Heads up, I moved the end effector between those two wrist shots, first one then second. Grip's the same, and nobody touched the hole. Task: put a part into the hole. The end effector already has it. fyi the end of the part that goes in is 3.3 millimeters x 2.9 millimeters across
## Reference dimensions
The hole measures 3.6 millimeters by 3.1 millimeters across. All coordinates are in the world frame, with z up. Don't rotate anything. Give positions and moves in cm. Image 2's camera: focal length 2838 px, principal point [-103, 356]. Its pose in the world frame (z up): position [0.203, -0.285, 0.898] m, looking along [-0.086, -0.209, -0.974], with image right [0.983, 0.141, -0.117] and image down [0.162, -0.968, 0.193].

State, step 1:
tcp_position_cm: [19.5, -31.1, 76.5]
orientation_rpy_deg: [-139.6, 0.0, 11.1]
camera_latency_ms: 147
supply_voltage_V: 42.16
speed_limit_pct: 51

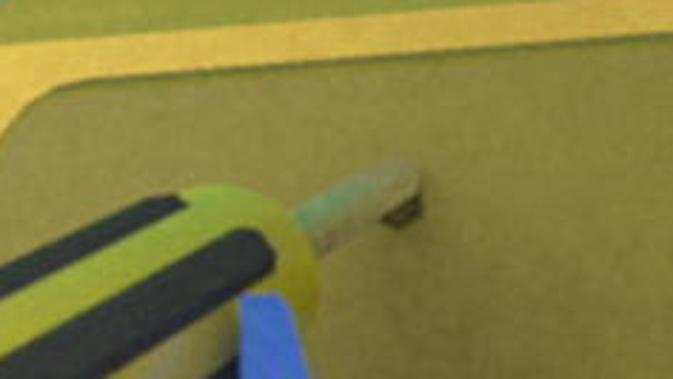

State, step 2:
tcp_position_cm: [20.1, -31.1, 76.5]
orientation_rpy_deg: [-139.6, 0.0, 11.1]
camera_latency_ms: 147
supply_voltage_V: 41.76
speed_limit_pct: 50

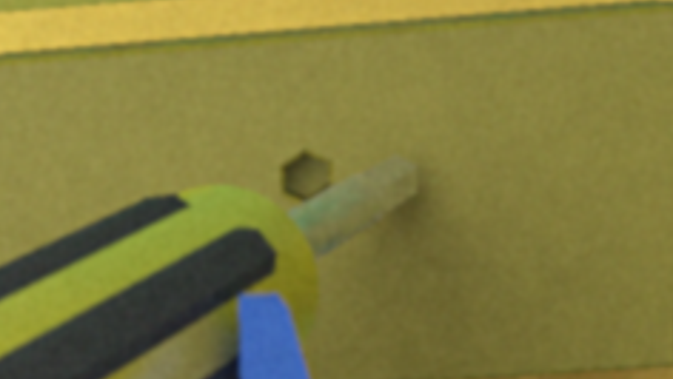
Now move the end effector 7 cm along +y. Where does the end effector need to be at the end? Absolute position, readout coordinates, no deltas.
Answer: [20.1, -24.1, 76.5]
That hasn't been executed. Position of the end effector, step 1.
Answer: [19.5, -31.1, 76.5]
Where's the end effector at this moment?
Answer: [20.1, -31.1, 76.5]
